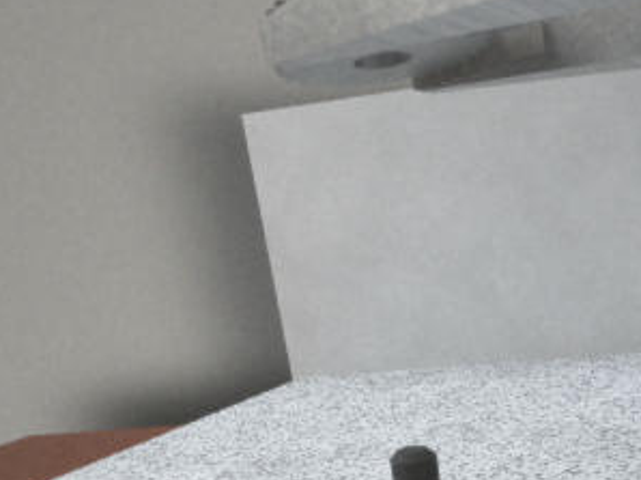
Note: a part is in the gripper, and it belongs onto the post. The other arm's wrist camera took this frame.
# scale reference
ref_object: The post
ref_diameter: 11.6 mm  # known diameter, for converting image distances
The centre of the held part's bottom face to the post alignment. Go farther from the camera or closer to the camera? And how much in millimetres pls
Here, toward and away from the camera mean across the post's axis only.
closer, 0.4 mm
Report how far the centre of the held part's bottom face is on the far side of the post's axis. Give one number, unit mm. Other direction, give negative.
0.4
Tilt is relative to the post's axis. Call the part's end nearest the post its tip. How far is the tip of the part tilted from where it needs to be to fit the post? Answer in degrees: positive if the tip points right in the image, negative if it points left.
+3°
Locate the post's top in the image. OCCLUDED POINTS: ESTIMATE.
(412, 449)
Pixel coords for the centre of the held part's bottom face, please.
(383, 60)
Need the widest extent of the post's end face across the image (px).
31 px
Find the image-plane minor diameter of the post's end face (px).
7 px
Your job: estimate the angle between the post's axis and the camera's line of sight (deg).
76 degrees
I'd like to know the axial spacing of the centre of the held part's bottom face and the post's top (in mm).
83.7 mm
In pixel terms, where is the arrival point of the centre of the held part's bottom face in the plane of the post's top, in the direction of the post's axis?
(435, 445)
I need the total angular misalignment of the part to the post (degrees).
3 degrees
